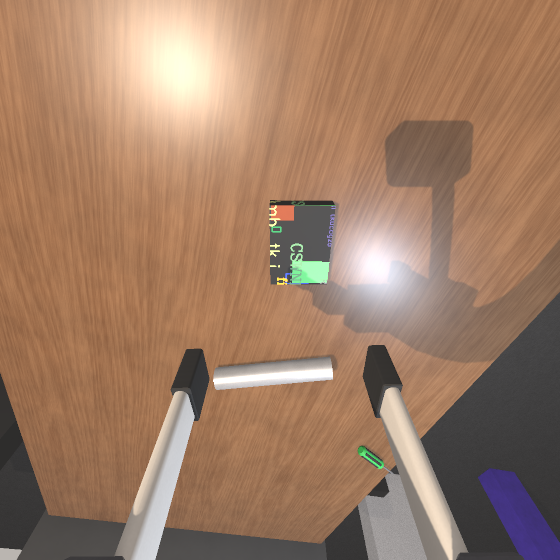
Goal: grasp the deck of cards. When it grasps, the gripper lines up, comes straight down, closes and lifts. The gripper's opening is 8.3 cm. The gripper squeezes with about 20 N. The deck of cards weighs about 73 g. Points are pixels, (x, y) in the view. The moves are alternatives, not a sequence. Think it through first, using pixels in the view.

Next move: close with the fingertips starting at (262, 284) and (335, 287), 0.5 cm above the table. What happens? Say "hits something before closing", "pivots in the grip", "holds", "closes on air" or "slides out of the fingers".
Way in: clear.
The fingers overlap it by 1.2 cm from their tips.
They meet a corner or a slope.
That's too steep for friction to hold.
Answer: slides out of the fingers

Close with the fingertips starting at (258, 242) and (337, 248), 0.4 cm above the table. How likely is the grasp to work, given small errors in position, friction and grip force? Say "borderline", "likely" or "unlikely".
Way in: clear.
The fingers overlap it by 1.3 cm from their tips.
Width at the pads: 6.1 cm
Once gripped, the pads press on it head-on.
Weight: about 73 g
Center of mass: (299, 244), 0.3 cm horizontally from the middle of where it's gripped
The pads can hold that.
Answer: likely

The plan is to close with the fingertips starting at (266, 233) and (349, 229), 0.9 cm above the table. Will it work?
Way in: clear.
The fingers overlap it by 0.8 cm from their tips.
Width at the pads: 6.3 cm
Once gripped, the pads press on it head-on.
Weight: about 73 g
Center of mass: (299, 244), 1.4 cm horizontally from the middle of where it's gripped
The pads can hold that.
Answer: Yes
